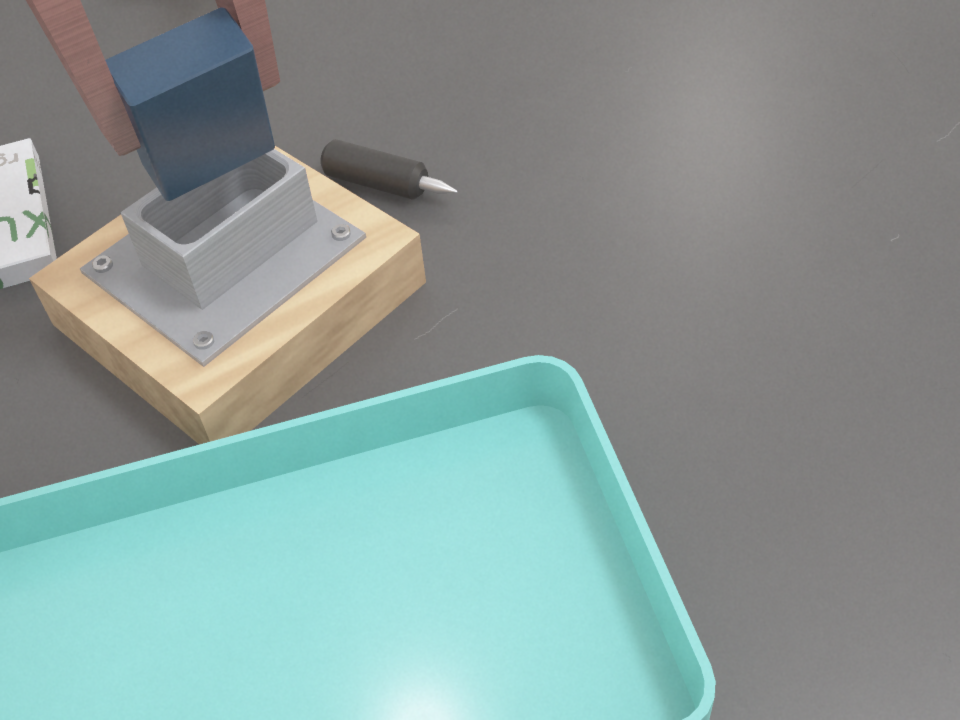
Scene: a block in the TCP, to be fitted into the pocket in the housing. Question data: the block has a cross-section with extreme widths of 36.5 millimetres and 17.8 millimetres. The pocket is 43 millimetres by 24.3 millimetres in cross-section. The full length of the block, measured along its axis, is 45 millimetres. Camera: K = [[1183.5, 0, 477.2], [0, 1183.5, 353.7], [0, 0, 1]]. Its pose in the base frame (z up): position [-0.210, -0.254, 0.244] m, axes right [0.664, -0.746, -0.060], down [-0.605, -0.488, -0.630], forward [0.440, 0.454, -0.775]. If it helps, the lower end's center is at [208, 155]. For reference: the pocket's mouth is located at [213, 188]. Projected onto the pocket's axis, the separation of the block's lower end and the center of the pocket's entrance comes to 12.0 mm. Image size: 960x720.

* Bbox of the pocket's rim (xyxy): [133, 135, 291, 246]
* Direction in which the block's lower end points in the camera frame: [-0.02, 0.44, 0.90]
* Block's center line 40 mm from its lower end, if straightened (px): [174, 43]
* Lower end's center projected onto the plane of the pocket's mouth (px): [218, 185]

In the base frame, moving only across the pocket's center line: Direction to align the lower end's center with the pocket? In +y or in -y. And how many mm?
-y, 0.2 mm

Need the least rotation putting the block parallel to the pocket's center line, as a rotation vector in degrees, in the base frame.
[-12, 7, 0]

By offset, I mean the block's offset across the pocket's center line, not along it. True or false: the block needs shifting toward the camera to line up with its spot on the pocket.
True

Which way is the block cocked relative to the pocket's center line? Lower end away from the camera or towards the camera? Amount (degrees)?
Away, 14°

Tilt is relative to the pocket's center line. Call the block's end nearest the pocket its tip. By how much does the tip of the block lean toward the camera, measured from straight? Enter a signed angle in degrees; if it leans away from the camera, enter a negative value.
-14°

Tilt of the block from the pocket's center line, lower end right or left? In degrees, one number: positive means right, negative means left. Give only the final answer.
0

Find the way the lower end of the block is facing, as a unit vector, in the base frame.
[0.11, 0.21, -0.97]

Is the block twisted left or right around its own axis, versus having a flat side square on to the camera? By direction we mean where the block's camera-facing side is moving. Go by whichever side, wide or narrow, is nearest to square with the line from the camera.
Right

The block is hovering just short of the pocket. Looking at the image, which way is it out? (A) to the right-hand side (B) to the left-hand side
A

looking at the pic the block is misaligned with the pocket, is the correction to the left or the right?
to the left

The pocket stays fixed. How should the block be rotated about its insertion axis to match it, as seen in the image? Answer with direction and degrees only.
counterclockwise 15 degrees

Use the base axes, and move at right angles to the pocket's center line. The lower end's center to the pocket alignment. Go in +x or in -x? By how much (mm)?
-x, 2.1 mm
